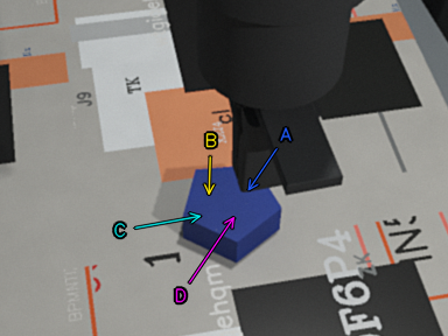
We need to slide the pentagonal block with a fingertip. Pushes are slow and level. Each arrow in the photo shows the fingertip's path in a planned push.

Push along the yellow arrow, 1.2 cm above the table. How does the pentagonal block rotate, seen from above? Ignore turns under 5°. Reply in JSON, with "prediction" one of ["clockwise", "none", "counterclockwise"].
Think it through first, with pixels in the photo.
The push goes from [210, 156] to [209, 193].
In the photo, it goes mostly down.
The center of mass is at [229, 210].
The push's line passes left of the center of mass.
Pushing down, left of the center of mass, turns it counterclockwise.
Answer: {"prediction": "counterclockwise"}
